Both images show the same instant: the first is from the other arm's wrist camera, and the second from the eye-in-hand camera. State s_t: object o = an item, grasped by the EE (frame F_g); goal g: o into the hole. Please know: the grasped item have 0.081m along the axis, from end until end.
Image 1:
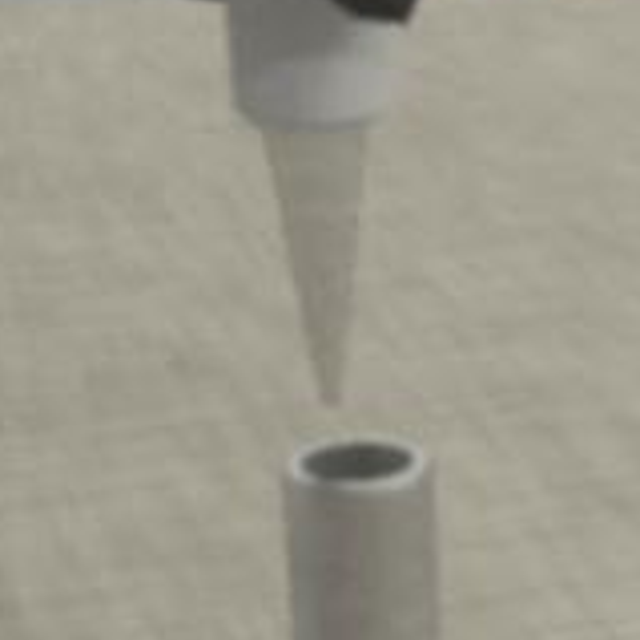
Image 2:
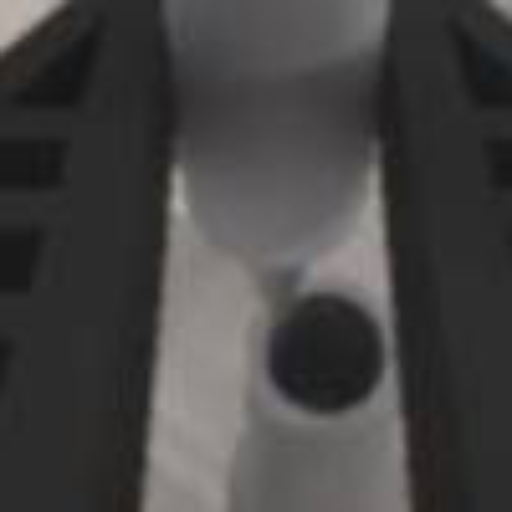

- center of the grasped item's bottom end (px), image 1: (331, 403)
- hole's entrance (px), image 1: (357, 461)
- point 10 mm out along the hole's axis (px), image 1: (349, 330)
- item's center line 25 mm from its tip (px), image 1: (310, 63)
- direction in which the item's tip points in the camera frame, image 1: [0.00, 0.92, 0.39]
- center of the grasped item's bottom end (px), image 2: (276, 313)
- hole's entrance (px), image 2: (325, 352)
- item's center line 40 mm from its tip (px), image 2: (276, 33)
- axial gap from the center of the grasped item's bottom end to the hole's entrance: 3.4 mm
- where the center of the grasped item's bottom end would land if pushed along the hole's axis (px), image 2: (276, 332)
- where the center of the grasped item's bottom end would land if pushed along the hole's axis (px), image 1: (333, 447)
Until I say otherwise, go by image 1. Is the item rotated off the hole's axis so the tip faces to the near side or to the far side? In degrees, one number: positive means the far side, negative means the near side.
0.0
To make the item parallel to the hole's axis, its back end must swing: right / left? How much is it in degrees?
0.0°
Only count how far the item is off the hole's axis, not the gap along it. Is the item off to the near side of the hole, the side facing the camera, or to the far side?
far
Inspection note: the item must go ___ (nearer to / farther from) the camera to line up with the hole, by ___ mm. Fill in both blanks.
Nearer to, 3.2 mm
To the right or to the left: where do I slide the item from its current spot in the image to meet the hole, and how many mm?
To the right, 1.7 mm
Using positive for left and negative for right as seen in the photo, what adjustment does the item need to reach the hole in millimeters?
-1.7 mm
